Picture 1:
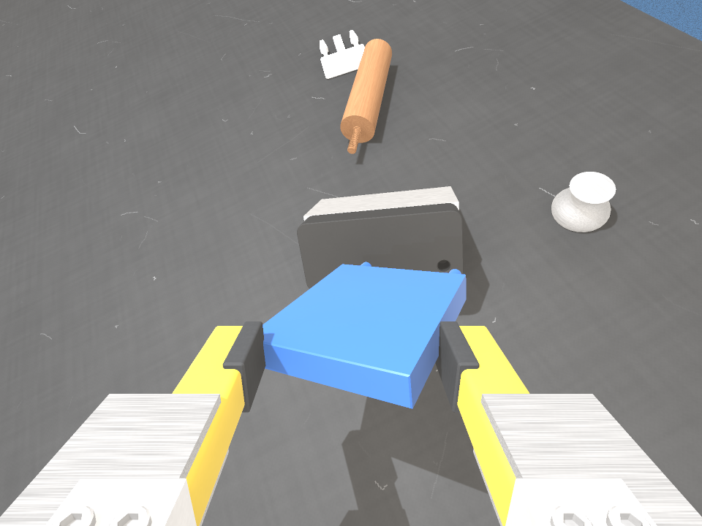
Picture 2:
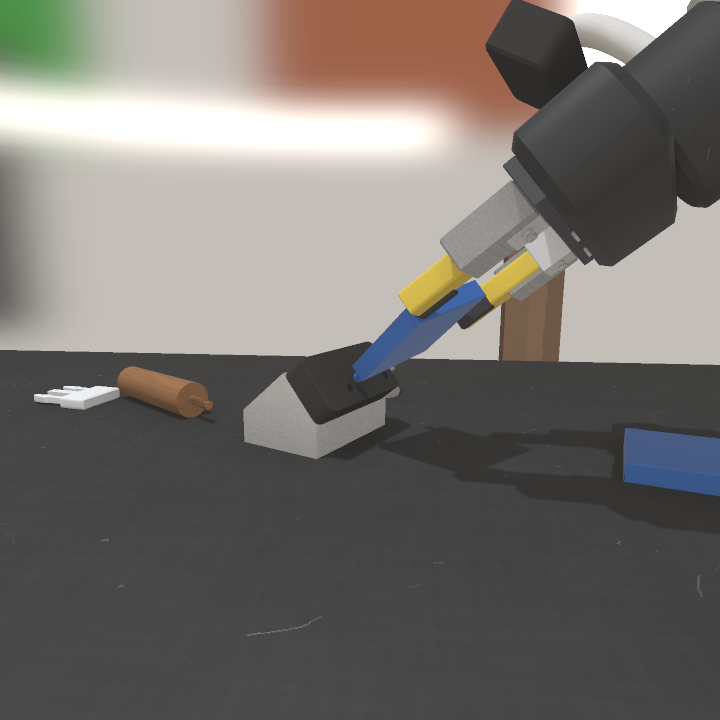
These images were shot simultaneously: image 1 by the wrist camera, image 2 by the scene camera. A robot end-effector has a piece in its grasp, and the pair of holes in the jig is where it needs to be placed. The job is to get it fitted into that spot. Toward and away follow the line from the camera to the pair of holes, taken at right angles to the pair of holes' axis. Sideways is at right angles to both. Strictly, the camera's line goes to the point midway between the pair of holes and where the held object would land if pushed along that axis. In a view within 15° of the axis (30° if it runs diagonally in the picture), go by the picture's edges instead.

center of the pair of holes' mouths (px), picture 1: [399, 269]
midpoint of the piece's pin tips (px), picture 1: [408, 270]
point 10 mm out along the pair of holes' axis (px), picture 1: [398, 277]
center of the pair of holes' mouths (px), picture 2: [369, 381]
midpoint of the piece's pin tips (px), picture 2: [381, 366]
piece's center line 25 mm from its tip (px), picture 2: [402, 346]
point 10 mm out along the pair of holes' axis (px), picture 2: [380, 372]
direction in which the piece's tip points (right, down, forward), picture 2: [-0.44, 0.47, 0.77]
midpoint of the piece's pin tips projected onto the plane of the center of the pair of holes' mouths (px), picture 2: [370, 375]
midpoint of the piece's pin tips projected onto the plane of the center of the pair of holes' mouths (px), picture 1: [409, 262]

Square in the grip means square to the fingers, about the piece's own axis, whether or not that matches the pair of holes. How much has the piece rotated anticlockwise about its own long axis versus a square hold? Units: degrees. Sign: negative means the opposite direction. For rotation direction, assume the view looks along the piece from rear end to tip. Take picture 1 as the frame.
8

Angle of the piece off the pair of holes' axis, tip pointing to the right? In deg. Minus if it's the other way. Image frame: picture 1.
19

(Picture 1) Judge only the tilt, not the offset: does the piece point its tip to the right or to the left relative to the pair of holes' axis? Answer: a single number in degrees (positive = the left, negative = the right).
-19

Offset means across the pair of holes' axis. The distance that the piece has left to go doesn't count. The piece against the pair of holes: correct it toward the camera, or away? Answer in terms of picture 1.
away

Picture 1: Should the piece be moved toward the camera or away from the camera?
away from the camera

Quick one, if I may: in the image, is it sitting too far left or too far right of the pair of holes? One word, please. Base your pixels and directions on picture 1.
right

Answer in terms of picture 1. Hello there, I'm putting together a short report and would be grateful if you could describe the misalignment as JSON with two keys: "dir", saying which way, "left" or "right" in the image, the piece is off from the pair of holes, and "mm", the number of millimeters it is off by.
{"dir": "right", "mm": 4.2}

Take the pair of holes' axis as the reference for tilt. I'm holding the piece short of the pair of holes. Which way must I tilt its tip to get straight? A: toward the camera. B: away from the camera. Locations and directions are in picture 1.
B

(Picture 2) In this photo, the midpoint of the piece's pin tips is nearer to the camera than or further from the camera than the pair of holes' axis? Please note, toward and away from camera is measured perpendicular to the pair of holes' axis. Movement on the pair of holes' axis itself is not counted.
further

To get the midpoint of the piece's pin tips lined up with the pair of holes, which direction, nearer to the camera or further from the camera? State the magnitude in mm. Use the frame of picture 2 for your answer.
5.1 mm nearer
